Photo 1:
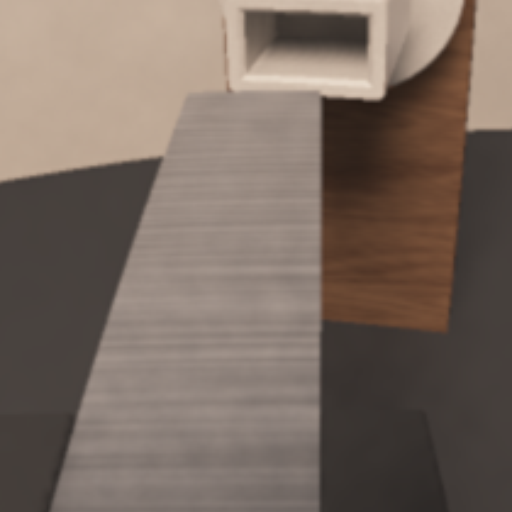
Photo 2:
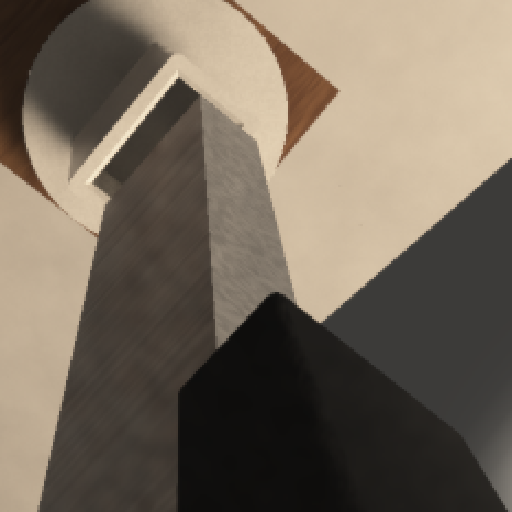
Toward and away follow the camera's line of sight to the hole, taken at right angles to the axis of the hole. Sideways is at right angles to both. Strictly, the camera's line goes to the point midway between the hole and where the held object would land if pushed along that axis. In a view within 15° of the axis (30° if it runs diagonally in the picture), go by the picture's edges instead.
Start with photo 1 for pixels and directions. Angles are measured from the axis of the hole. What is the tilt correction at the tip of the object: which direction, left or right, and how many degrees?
Right, 8°
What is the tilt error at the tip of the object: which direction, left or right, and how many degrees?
Left, 8°
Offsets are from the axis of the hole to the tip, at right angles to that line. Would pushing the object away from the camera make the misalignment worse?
Yes
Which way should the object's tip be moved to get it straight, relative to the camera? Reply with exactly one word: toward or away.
toward
